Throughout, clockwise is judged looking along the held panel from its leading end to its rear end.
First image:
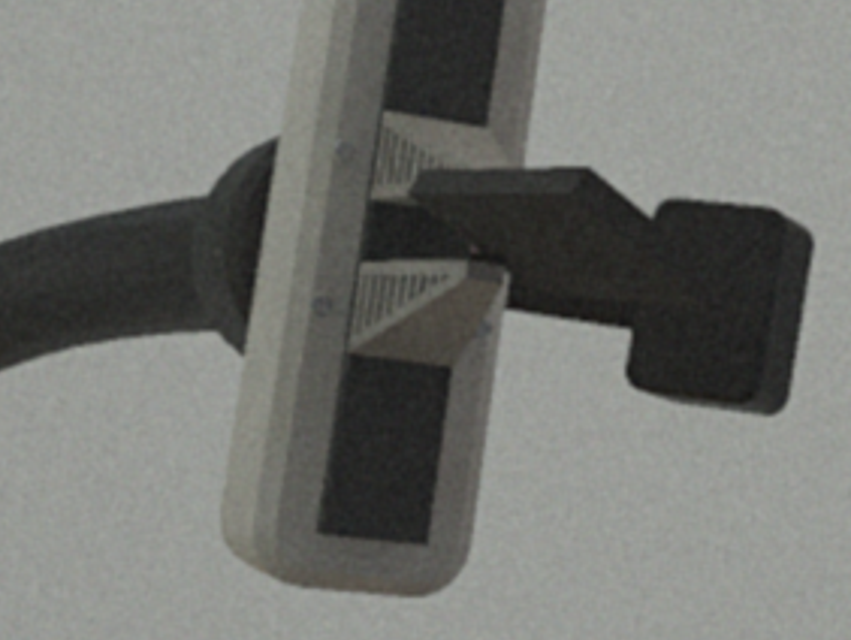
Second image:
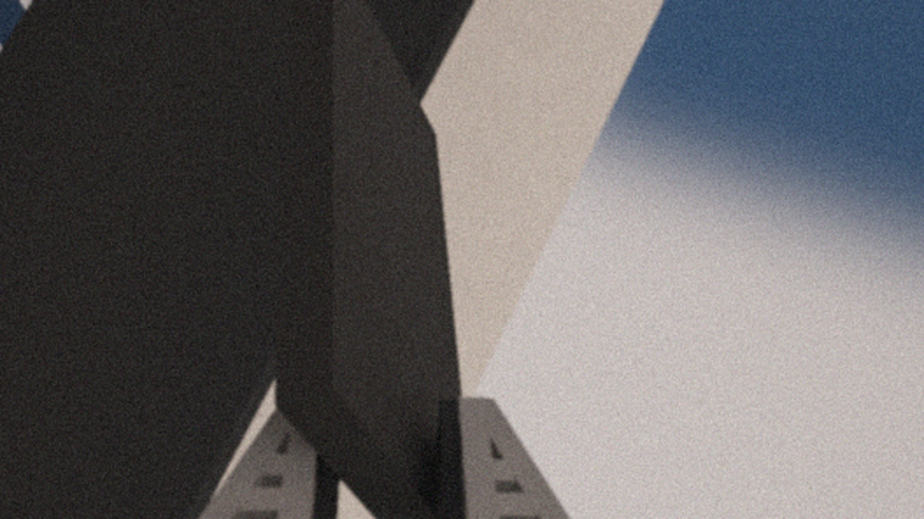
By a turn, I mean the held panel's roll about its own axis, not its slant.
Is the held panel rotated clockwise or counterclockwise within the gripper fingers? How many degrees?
Clockwise, 27°
